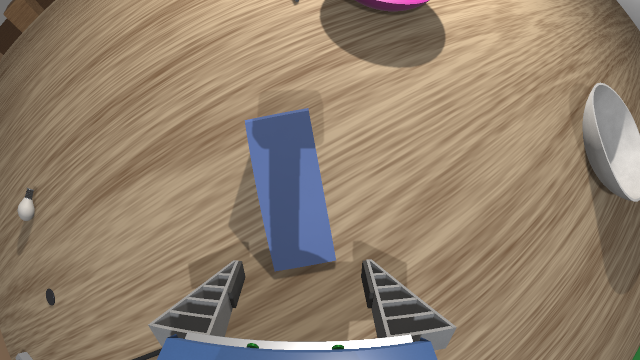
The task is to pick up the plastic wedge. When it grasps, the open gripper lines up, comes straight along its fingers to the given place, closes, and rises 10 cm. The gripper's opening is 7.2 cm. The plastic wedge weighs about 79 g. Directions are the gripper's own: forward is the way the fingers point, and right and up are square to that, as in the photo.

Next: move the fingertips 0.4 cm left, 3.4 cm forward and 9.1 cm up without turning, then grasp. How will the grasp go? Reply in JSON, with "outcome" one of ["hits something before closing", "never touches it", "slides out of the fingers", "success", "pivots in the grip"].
{"outcome": "never touches it"}
